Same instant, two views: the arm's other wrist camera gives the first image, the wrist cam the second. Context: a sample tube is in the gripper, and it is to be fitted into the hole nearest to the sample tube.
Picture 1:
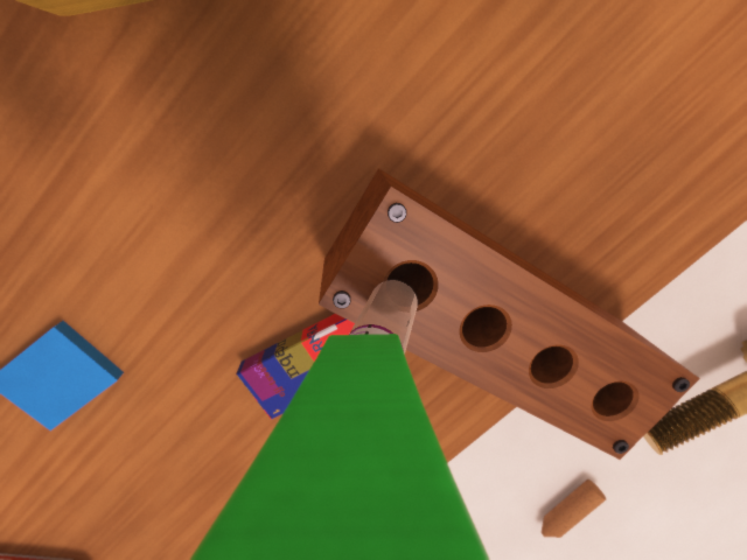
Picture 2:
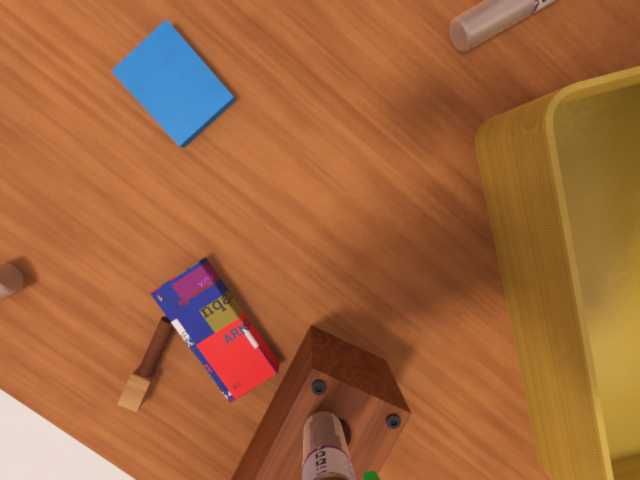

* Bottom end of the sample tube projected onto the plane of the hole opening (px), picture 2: [322, 425]

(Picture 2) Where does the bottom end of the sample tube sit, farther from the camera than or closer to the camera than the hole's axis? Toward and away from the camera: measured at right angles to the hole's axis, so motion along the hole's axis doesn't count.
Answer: Closer

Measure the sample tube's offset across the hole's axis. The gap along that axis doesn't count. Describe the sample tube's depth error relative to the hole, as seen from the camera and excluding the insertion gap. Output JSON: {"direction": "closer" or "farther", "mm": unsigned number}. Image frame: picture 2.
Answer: {"direction": "closer", "mm": 5.5}
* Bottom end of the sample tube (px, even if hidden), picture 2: [322, 430]
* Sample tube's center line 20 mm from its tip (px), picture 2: [325, 453]
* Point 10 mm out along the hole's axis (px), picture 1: [415, 299]
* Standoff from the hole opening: 3.1 mm
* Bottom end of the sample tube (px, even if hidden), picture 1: [394, 301]

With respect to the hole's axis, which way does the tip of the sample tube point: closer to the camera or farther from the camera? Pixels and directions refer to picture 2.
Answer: Farther

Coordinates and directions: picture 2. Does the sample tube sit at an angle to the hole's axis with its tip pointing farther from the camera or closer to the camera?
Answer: Farther
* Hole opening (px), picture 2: [332, 437]
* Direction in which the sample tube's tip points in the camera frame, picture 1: [0.20, -0.33, 0.92]
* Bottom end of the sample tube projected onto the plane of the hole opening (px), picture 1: [393, 297]
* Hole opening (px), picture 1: [410, 286]
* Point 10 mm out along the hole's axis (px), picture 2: [334, 455]
